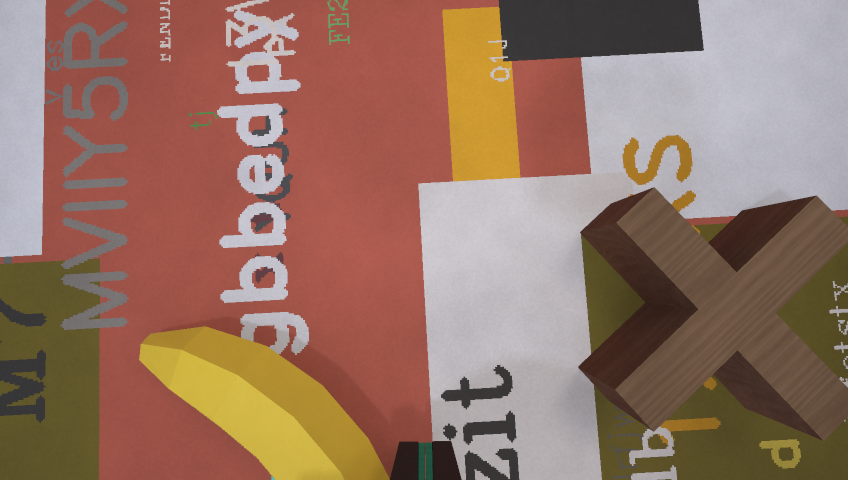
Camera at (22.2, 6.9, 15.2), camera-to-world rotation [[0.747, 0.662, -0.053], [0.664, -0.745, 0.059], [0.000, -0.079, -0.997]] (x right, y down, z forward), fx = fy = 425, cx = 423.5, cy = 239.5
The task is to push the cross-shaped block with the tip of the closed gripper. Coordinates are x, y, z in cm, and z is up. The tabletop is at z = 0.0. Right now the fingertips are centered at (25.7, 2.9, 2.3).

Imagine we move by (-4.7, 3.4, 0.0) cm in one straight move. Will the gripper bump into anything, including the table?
No

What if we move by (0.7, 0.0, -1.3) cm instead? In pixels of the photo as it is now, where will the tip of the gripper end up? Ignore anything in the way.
(442, 454)
